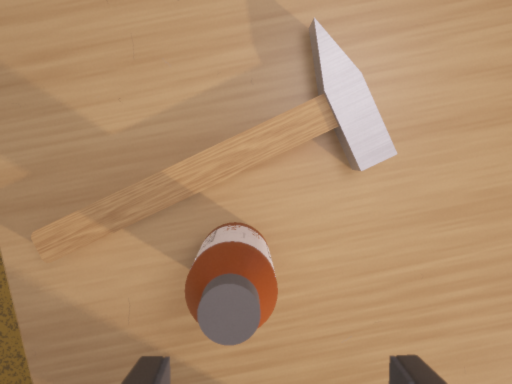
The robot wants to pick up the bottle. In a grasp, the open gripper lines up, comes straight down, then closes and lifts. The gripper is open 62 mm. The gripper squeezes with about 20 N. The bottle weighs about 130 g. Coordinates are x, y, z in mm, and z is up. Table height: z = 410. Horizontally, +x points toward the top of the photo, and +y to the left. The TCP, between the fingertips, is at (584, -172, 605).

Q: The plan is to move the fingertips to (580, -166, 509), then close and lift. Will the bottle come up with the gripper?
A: Yes.

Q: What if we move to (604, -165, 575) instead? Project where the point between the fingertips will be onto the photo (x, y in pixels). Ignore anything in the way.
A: (252, 285)

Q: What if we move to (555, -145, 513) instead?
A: (209, 350)

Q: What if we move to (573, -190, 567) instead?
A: (320, 362)

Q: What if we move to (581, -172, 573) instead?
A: (273, 348)

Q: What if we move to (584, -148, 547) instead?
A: (211, 315)

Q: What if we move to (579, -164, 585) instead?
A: (252, 370)
